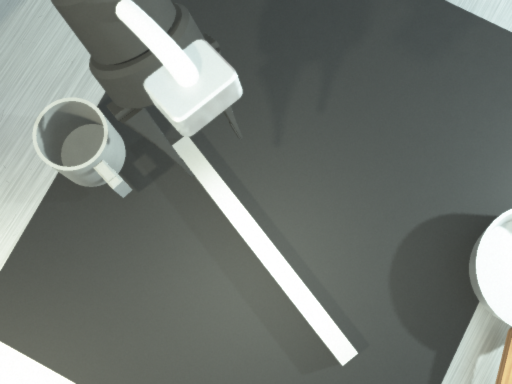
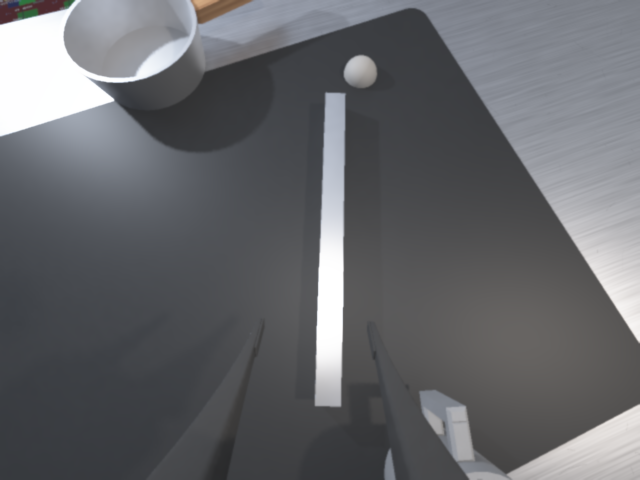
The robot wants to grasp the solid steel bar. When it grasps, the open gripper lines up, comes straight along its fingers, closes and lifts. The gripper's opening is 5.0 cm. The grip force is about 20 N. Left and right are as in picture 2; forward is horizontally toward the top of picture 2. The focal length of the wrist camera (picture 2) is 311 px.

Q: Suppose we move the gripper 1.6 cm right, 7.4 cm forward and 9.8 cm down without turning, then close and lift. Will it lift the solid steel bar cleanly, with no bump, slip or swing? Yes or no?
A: Yes

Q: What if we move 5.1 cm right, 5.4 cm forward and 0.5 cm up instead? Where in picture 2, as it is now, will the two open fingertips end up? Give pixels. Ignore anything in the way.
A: [365, 214] and [461, 217]

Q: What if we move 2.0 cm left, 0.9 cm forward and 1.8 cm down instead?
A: [233, 305] and [324, 308]

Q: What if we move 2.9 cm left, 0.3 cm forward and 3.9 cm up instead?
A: [168, 311] and [304, 315]

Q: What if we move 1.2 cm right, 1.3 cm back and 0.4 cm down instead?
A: [288, 348] and [390, 351]
